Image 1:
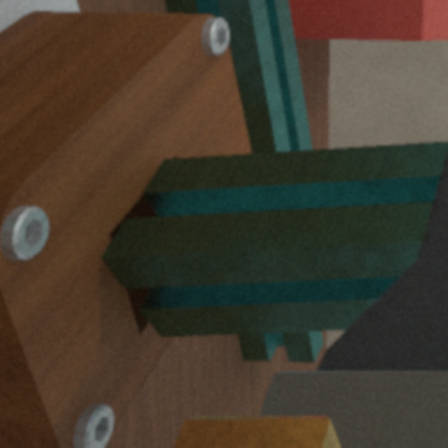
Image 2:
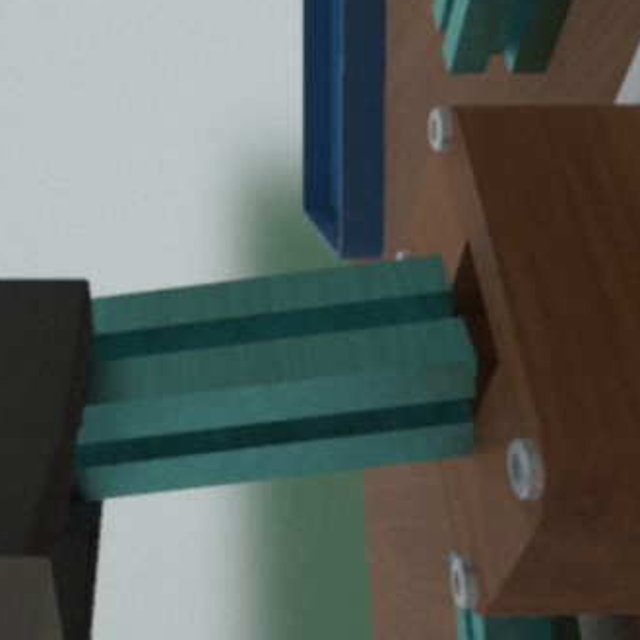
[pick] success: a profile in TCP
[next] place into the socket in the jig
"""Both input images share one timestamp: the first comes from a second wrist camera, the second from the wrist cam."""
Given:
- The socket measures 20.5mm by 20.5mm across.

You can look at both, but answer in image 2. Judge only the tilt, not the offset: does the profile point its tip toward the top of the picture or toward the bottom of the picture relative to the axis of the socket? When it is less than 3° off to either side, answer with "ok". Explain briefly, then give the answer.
Tip at (456, 353)
30 mm back along its center line: (245, 379)
If it were straight, that would be at (244, 356)
The difference has a component of 22.8 px toward the bottom of the picture
At about 7.21 px/mm, that's 22.8 / 7.21 = 3.2 mm
Its tail end leans asin(3.2 / 30) = 6° that way, so its tip points toward the top of the picture
=> Up

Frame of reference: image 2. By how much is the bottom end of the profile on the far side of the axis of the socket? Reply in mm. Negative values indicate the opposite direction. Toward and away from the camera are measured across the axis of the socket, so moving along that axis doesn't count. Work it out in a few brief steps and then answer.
Image 2: tip at (456, 353), socket at (467, 336)
Image 1: tip at (162, 246), socket at (158, 242)
Let g be the gap along the axis, d the offset away from image 2's camera, and s the offset downward in image 2
s ≈ 2.3 mm
In image 2 it looks 1.7 mm out along the axis: 0.96 g + 0.26 d = 1.7
In image 1 it looks 0.6 mm across the axis (down is positive): -0.99 d + 0.16 s = 0.6
Solving: g = 1.8 mm, d = -0.2 mm
=> -0.2

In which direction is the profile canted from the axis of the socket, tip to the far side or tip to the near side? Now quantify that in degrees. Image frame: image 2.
Near side, 5°

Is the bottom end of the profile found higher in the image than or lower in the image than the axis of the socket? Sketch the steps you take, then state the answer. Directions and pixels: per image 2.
Tip at (456, 353), socket at (467, 336)
Gap along the axis ≈ 1.9 mm
Pushed straight in, it lands at (469, 353)
Its miss has a component of 16.3 px toward the bottom of the picture
Scale that way ≈ 7.19 px/mm
Offset = 16.3 / 7.19 = 2.3 mm
=> Lower

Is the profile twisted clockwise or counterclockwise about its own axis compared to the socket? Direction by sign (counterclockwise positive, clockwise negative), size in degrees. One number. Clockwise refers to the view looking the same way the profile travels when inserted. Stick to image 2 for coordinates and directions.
11
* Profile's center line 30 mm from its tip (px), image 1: (337, 237)
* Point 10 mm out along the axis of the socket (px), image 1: (218, 244)
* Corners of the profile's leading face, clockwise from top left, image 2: (440, 253), (476, 358), (472, 456), (439, 348)
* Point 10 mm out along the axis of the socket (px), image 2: (397, 337)
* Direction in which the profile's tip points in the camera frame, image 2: [0.99, -0.13, -0.04]
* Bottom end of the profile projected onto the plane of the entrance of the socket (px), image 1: (150, 246)
